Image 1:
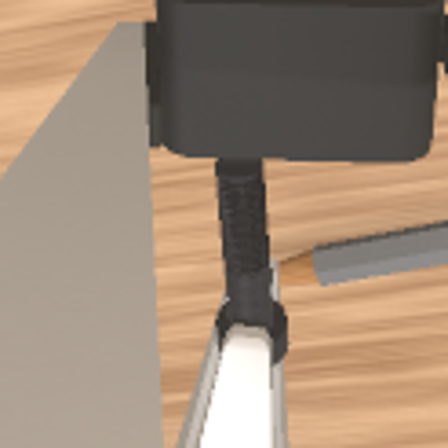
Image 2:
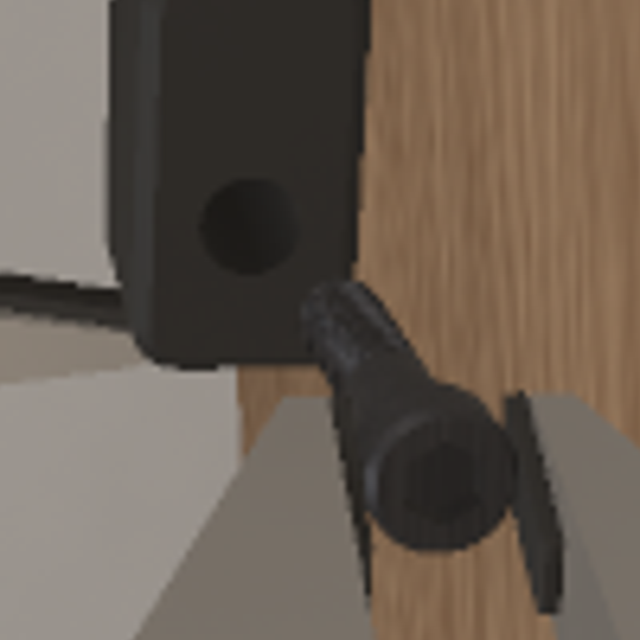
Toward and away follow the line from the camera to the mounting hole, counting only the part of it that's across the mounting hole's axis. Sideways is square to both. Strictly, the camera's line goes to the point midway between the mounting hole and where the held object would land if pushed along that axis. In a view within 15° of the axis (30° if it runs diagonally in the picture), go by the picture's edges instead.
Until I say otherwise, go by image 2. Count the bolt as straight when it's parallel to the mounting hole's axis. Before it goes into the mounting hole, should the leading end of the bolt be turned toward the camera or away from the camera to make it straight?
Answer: toward

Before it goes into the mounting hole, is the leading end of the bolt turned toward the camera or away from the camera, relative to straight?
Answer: away

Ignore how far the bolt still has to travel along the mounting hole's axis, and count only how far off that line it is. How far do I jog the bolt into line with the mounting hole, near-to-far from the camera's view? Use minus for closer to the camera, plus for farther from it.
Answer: -4.5 mm

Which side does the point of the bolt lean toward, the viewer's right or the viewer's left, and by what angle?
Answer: The viewer's left, 3°

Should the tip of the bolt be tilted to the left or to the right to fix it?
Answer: The tip should be tilted to the right.

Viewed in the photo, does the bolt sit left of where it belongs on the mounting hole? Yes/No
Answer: No

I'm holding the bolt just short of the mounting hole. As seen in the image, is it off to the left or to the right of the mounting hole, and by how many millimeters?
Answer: To the right, 3.2 mm
